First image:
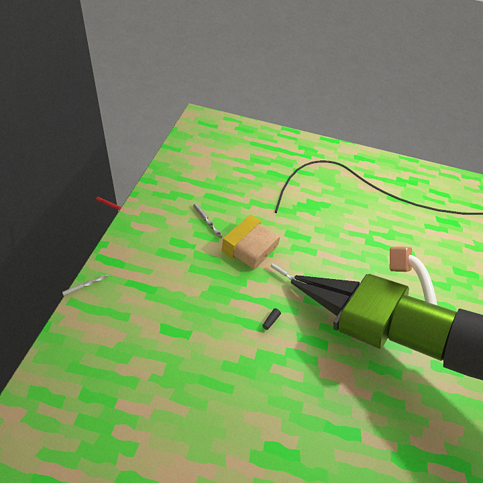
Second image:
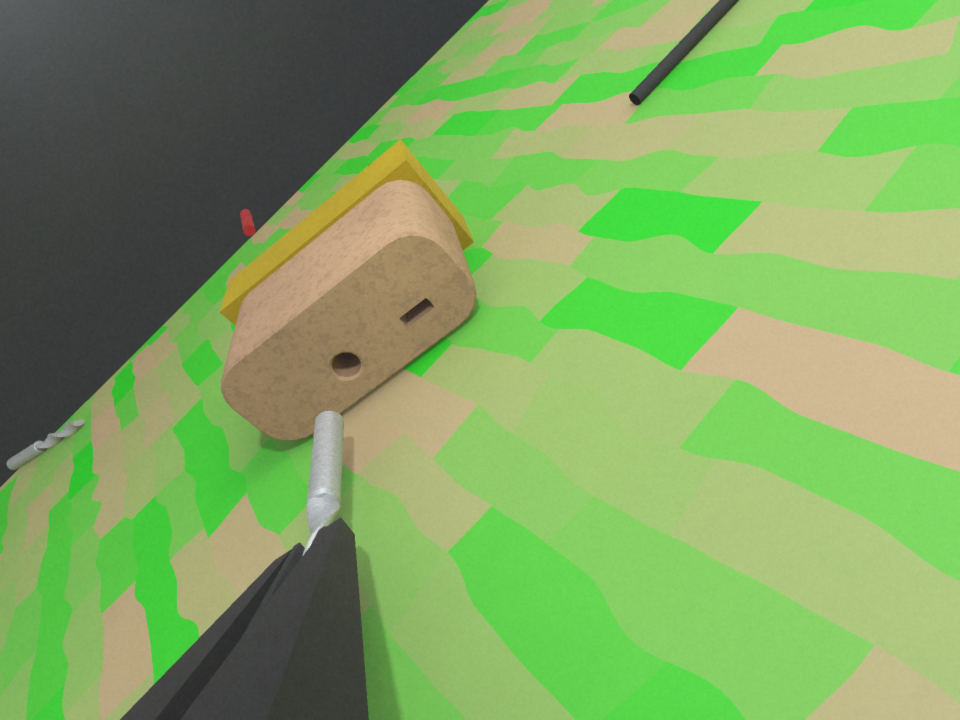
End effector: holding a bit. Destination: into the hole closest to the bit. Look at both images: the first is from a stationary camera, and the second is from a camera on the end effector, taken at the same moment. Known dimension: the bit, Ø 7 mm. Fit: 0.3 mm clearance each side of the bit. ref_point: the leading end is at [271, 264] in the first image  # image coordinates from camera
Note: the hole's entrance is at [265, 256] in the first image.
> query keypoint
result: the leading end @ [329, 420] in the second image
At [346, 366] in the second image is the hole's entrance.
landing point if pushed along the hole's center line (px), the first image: [262, 259]
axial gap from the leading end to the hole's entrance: 18 mm
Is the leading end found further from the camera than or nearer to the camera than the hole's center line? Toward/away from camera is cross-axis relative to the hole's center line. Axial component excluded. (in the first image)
nearer
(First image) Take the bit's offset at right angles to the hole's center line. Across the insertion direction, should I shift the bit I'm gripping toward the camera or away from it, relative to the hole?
I should shift it away from the camera.
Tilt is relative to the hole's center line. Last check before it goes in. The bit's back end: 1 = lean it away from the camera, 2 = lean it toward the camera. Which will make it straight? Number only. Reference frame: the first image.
1
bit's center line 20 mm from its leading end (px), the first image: [281, 271]
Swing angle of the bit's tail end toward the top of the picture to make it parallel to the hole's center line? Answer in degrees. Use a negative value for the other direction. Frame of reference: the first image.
0
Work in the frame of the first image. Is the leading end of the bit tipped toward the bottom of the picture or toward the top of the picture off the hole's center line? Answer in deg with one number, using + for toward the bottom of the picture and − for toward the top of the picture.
0
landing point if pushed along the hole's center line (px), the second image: [330, 382]
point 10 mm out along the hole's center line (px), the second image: [346, 387]
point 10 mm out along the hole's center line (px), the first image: [270, 259]
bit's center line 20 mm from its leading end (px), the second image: [325, 473]
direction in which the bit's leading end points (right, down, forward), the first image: [-0.79, -0.52, 0.34]
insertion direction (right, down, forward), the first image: [-0.79, -0.53, 0.31]
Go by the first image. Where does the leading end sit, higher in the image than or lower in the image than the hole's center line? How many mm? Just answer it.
6 mm lower
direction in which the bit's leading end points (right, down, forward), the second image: [-0.14, -0.51, 0.85]
